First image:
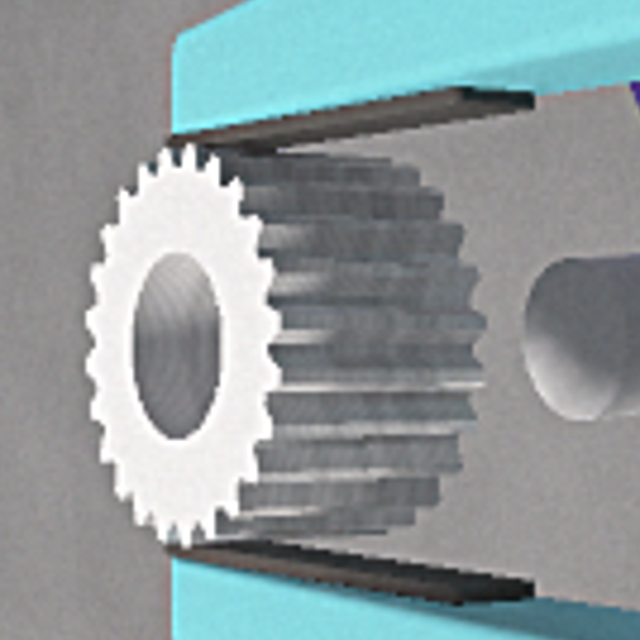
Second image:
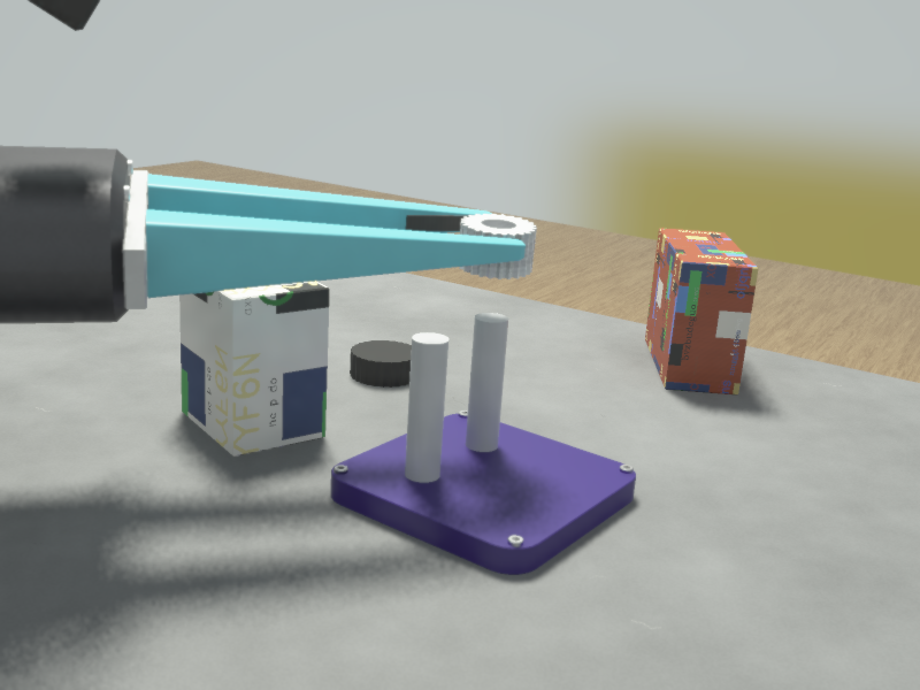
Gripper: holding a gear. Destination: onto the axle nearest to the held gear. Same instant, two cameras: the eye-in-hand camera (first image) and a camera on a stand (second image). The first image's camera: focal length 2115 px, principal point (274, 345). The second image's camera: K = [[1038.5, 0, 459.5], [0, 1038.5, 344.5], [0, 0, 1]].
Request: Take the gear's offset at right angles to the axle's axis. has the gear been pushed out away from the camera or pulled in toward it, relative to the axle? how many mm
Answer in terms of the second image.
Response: pulled in toward the camera, 1.0 mm
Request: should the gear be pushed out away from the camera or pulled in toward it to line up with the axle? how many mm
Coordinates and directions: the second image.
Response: pushed out away from the camera, 1.0 mm
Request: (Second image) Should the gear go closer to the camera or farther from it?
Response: Farther
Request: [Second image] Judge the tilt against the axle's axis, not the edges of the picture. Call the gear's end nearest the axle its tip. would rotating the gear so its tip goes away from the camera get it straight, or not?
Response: no
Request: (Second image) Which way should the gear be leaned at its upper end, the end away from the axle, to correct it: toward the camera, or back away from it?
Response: Back away from it
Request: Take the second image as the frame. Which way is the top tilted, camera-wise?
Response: Toward the camera.
